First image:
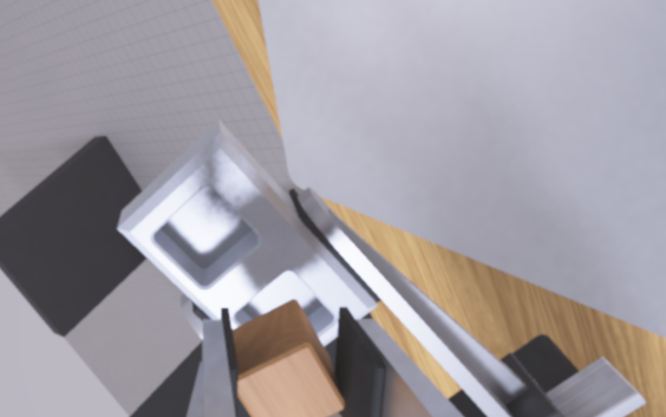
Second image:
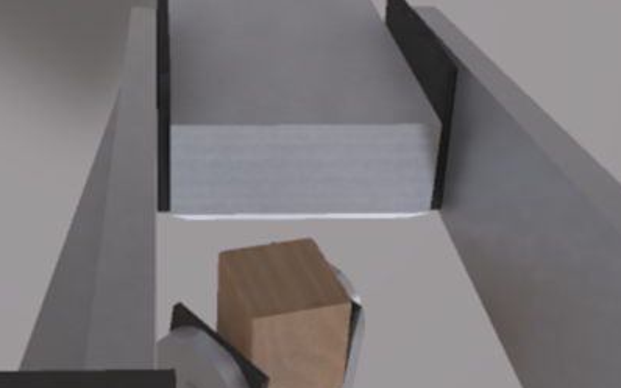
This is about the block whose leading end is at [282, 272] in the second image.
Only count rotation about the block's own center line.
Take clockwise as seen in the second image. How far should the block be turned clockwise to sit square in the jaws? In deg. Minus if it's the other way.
-30
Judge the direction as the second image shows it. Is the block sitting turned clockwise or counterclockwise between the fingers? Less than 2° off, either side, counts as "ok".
Clockwise
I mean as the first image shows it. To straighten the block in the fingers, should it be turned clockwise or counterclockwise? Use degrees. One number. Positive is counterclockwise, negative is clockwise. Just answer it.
-30
